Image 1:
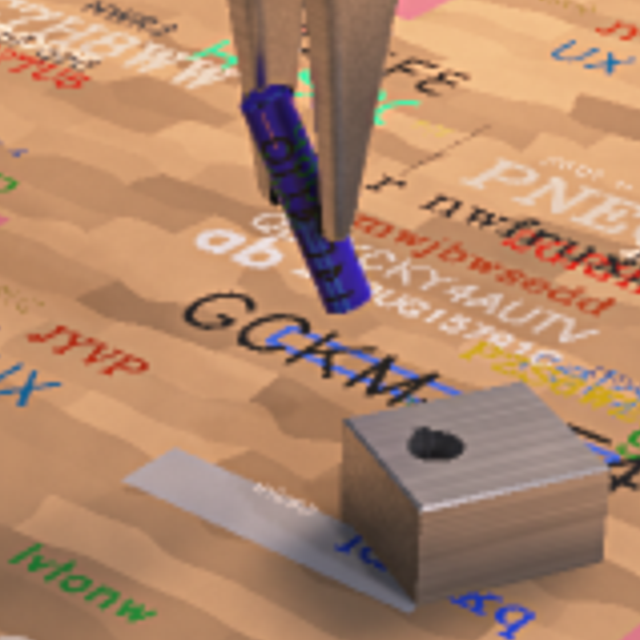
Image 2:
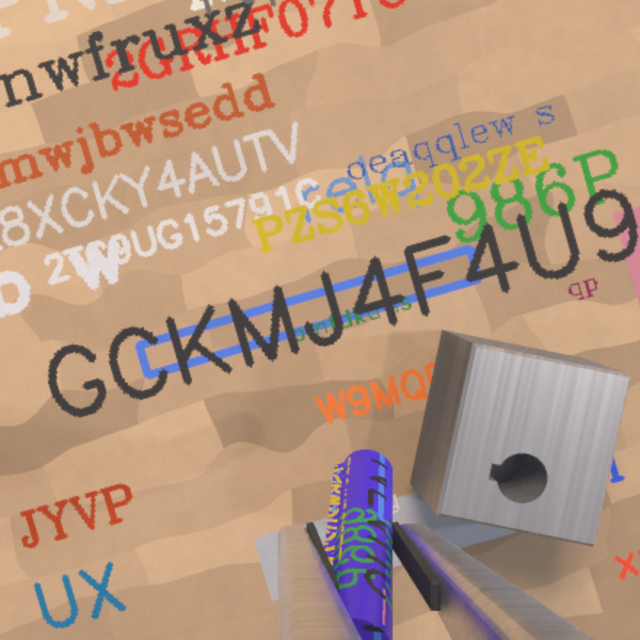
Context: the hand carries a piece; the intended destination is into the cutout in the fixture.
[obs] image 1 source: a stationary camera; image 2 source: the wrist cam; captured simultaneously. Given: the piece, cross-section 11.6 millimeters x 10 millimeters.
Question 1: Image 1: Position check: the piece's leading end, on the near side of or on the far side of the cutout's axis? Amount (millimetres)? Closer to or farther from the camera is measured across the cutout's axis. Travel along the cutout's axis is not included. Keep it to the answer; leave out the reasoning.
far side, 33 mm
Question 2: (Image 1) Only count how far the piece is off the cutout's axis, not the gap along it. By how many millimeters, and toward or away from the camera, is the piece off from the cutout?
33 mm away from the camera.
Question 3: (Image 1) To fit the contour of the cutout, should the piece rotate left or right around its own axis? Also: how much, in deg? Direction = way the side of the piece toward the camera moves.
left, 12 degrees
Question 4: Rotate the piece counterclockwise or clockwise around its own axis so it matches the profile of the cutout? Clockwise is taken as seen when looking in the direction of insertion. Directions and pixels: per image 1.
clockwise
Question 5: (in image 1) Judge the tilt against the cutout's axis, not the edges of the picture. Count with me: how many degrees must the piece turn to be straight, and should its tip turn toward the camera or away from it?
2 degrees, away from the camera.
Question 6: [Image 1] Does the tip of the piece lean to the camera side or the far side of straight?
It leans to the camera side, by 2°.
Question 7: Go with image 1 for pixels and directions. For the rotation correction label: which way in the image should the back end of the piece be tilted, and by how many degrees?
Right, 22°
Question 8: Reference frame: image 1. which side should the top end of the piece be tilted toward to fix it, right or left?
right
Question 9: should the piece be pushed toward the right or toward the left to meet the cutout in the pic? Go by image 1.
toward the right
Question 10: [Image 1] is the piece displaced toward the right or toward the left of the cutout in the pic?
toward the left
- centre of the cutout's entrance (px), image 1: (435,446)
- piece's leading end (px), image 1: (348,300)
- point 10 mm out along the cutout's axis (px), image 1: (437,400)
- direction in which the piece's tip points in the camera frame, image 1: [0.39, 0.79, 0.47]
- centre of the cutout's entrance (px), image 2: (522,478)
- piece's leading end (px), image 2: (367,470)
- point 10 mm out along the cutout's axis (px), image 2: (542,493)
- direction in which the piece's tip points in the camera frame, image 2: [0.26, -0.30, 0.92]
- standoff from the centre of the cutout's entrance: 13 mm
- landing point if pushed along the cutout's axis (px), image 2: (354,452)
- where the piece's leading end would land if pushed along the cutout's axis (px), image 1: (347,358)
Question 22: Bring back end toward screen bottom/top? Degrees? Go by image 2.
Toward screen top, 16°
